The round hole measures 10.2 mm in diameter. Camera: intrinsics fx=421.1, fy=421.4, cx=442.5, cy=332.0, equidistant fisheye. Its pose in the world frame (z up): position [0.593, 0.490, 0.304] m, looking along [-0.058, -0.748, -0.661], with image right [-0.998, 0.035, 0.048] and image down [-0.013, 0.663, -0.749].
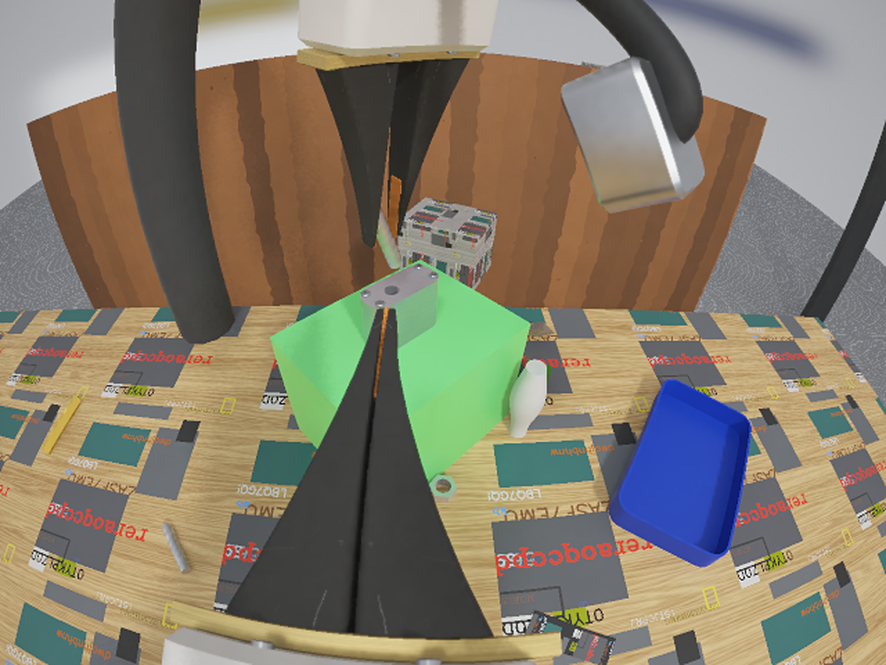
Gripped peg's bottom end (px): x=396, y=263
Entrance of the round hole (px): x=391, y=290
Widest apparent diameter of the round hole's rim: 16 px
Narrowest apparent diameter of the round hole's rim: 9 px
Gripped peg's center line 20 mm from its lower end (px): x=386, y=240
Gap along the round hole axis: 19 mm
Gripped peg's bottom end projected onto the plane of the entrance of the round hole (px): x=396, y=288
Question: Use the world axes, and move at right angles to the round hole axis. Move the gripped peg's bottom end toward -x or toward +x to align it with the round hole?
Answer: +x
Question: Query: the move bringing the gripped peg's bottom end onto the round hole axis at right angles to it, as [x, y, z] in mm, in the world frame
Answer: [3.0, 2.5, 0.0]
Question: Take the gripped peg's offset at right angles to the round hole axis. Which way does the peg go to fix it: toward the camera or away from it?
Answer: Toward the camera, 2 mm.
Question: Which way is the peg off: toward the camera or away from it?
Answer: Away from the camera, 2 mm.
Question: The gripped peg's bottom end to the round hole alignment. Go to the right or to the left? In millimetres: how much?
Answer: 3 mm left
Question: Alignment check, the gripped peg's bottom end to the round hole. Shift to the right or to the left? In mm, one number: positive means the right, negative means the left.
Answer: -3
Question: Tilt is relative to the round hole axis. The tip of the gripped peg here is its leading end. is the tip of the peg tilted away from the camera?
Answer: yes
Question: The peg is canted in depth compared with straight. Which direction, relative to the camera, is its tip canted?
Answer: Away from the camera
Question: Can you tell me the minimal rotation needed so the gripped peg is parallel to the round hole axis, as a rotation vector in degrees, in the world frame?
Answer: [13, -15, 0]
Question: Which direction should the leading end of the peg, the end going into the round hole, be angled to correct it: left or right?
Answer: left
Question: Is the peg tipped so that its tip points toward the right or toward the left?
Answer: Its tip points toward the right.
